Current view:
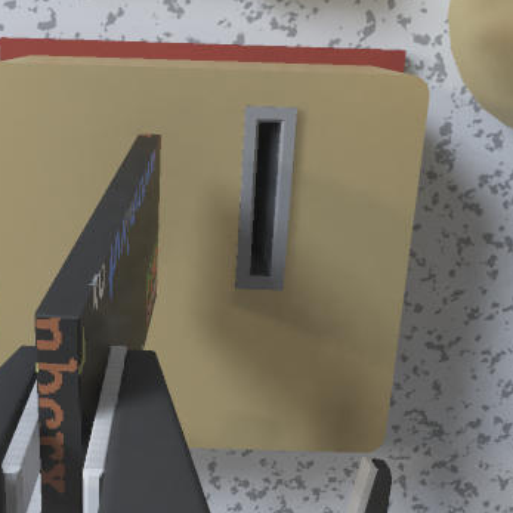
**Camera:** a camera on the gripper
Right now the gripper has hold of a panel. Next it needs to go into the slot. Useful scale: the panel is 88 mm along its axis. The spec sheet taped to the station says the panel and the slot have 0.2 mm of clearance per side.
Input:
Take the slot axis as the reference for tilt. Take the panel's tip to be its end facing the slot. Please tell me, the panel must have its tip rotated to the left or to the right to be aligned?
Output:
To the left.
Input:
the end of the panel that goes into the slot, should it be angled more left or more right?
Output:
left
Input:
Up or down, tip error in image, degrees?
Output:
Up 3°
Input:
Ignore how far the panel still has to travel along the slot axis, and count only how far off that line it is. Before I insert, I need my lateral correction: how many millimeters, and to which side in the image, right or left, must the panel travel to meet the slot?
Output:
23.8 mm, right
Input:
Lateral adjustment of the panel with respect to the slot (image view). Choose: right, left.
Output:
Right
